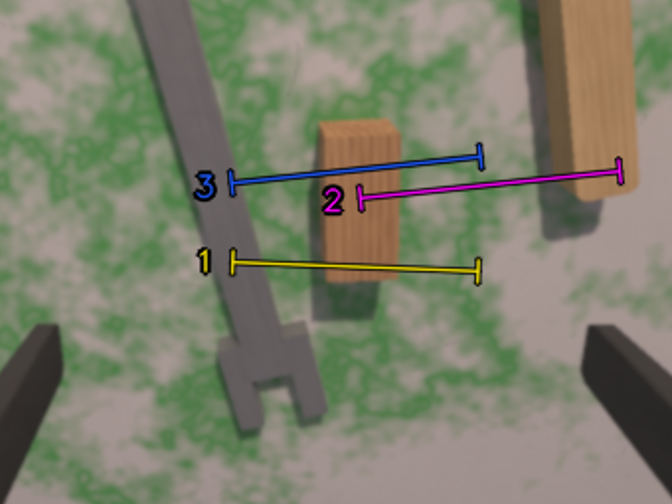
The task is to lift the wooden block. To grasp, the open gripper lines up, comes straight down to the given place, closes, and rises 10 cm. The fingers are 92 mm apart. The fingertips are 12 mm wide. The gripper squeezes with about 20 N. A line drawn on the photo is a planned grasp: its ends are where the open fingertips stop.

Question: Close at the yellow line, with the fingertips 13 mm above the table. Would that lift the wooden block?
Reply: Yes
